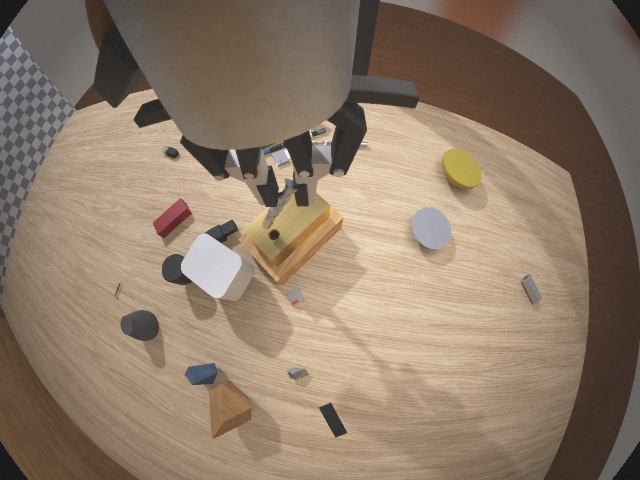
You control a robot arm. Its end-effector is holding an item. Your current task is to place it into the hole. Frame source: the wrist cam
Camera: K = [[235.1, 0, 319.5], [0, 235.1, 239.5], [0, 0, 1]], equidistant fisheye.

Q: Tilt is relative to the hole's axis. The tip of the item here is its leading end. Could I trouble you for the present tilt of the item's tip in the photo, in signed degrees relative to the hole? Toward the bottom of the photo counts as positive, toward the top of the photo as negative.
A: -7.7°

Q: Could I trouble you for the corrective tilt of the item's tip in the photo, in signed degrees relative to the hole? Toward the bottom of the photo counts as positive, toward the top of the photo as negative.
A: +7.7°

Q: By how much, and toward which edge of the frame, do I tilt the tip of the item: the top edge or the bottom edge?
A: 7.7° toward the bottom edge

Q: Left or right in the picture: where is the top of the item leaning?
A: Right

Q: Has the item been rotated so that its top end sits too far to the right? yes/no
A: yes

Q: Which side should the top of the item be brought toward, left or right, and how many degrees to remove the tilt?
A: Left, 20.6°

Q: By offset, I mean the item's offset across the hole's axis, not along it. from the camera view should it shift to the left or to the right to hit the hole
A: to the right

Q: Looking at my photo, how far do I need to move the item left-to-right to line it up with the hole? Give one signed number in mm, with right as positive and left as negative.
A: +4.8 mm

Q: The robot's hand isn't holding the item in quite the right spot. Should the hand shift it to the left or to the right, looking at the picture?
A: It should shift it to the right.

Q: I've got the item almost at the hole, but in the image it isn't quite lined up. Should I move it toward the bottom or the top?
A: bottom
